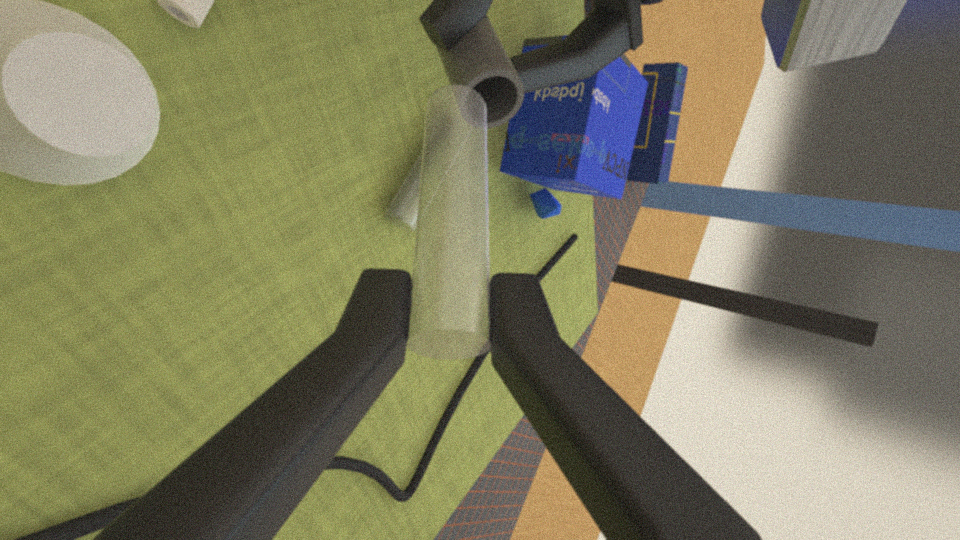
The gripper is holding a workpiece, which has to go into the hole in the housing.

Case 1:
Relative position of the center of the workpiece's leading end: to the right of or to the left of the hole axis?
Left
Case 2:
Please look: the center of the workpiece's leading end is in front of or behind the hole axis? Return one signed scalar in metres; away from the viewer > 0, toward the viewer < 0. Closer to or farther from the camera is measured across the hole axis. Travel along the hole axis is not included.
-0.0138
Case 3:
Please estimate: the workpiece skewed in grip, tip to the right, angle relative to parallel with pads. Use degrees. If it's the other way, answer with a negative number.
0
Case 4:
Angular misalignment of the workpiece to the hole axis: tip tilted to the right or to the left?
Right
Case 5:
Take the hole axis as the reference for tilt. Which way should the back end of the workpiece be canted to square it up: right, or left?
It should be canted right.
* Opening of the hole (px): [492, 100]
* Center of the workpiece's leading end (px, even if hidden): [456, 108]
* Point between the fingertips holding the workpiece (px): [450, 290]
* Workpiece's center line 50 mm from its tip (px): [451, 270]
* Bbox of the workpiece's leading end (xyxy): [429, 84, 483, 129]
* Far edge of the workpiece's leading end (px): [465, 128]
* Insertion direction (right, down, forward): [-0.26, -0.82, 0.51]
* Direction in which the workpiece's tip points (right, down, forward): [-0.01, -0.86, 0.51]
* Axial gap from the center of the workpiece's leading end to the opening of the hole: 0.0133 m
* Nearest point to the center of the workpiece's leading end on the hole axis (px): [504, 129]
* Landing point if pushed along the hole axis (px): [445, 78]
